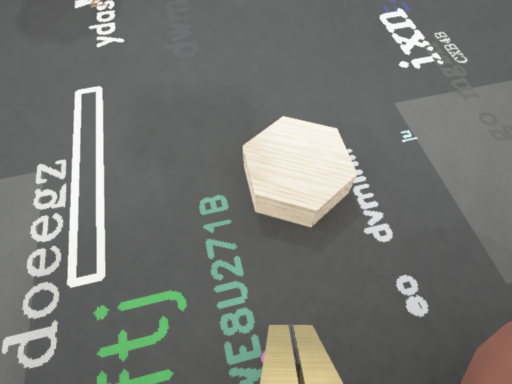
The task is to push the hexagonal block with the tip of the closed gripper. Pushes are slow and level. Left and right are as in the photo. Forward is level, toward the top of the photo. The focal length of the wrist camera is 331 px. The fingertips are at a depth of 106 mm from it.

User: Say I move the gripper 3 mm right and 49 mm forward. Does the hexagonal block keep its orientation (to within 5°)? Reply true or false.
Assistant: true

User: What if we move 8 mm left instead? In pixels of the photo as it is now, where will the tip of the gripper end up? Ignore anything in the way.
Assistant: (265, 332)
